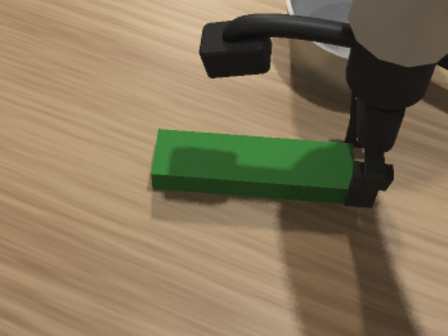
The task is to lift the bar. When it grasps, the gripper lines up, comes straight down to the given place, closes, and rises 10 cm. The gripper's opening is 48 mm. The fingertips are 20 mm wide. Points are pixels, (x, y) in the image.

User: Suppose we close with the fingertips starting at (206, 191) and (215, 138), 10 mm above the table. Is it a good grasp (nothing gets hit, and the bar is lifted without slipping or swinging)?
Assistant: Yes
